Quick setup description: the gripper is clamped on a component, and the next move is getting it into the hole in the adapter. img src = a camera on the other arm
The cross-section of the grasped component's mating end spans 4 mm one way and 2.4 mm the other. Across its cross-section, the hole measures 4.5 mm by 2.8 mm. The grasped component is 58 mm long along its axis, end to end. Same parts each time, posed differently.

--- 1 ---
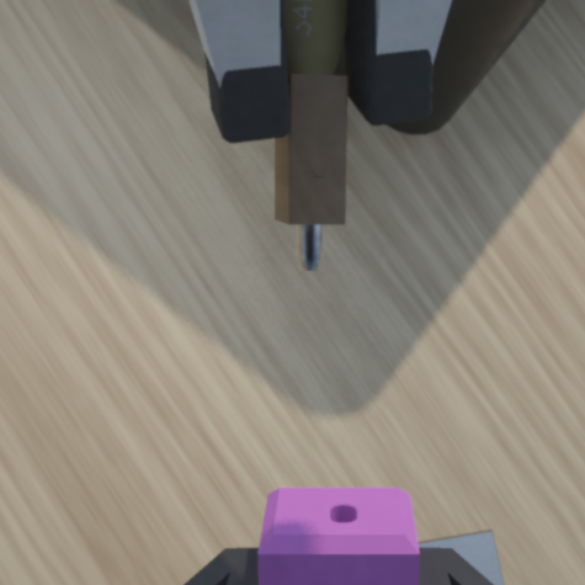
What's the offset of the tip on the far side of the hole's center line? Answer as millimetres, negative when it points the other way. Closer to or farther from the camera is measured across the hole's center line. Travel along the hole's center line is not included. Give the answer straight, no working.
2.1
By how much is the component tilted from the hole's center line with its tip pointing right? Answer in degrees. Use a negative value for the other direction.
-0.9
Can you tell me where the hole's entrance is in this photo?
[343, 513]

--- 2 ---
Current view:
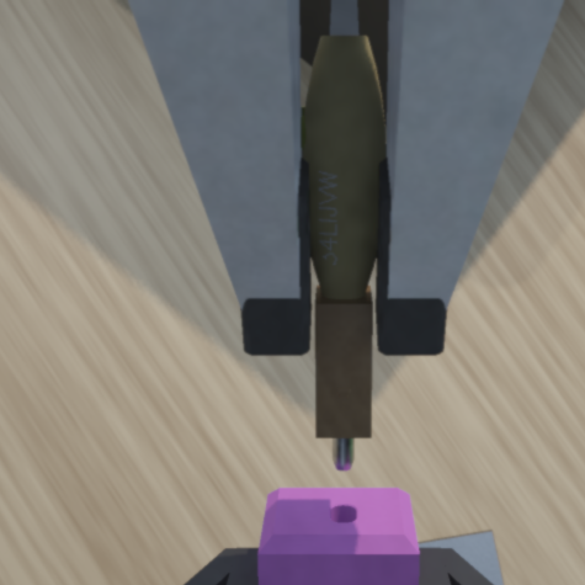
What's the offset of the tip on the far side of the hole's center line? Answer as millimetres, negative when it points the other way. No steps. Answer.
0.0
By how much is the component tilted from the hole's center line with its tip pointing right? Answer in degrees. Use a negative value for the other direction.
0.0
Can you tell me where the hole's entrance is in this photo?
[343, 513]

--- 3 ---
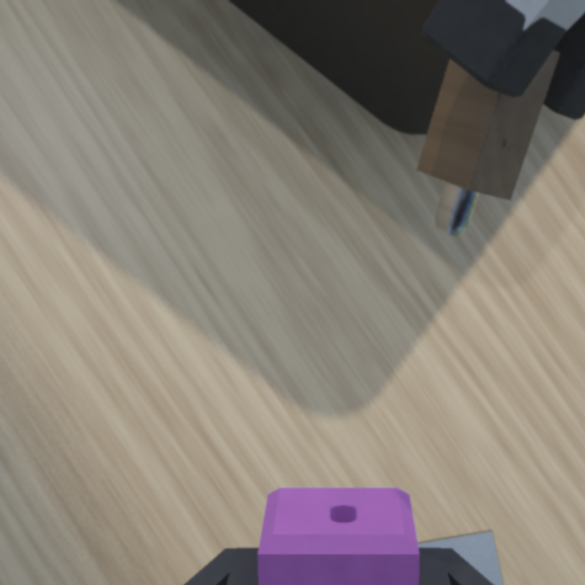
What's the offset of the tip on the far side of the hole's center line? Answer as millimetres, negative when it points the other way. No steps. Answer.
0.6
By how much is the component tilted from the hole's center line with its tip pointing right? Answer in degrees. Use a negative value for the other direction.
-15.8
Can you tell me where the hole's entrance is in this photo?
[343, 513]

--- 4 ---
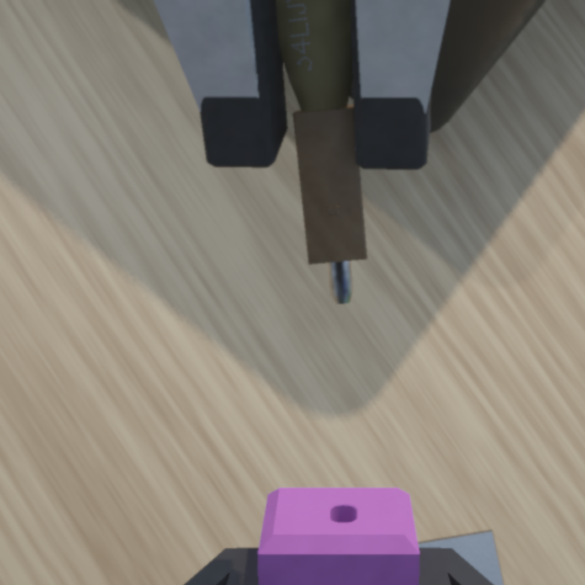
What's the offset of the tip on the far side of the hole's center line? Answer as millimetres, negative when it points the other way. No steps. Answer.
-0.2
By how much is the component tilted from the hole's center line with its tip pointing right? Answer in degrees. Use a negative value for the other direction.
5.4
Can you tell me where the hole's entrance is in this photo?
[343, 513]

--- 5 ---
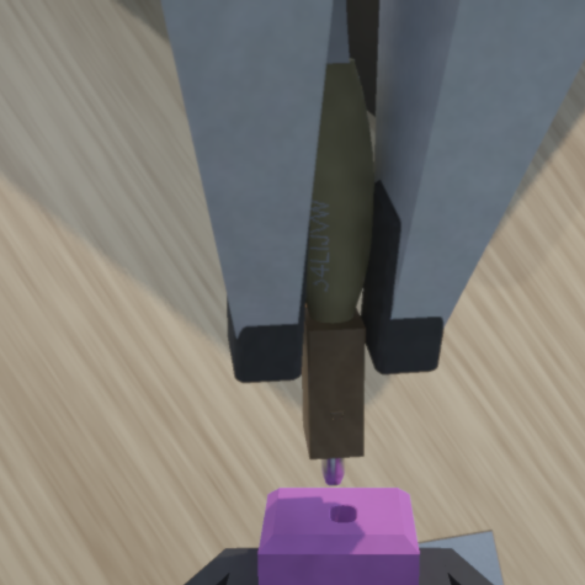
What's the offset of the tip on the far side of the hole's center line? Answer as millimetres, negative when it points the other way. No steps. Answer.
0.7
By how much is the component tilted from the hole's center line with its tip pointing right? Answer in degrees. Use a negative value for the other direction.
0.2
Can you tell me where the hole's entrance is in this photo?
[343, 513]

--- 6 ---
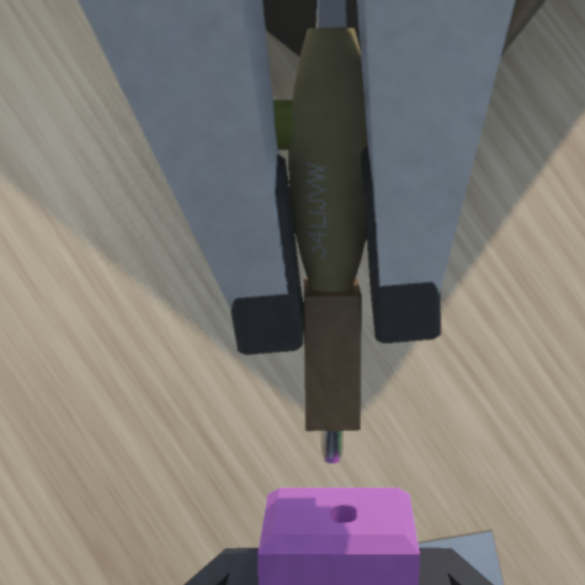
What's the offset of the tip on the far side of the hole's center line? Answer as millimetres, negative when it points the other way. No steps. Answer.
0.4
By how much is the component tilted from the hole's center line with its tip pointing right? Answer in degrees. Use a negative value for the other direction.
0.0
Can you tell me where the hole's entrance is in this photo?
[343, 513]

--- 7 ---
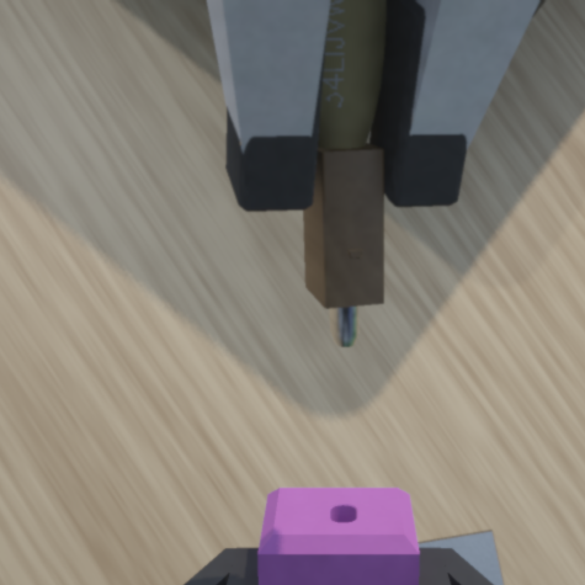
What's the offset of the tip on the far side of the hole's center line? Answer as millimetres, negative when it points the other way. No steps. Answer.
-4.9
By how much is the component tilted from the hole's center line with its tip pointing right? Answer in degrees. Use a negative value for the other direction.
1.0
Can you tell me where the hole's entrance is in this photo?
[343, 513]

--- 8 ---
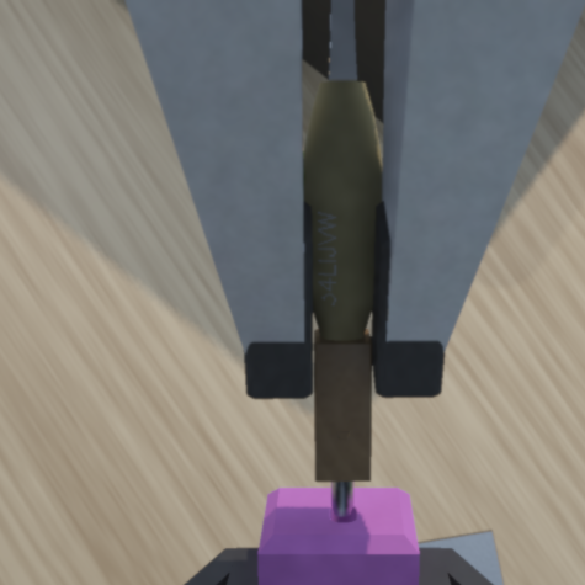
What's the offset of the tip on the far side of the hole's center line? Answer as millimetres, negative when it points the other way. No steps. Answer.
-2.9
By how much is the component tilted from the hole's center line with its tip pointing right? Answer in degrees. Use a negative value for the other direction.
0.1
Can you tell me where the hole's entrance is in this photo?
[343, 513]
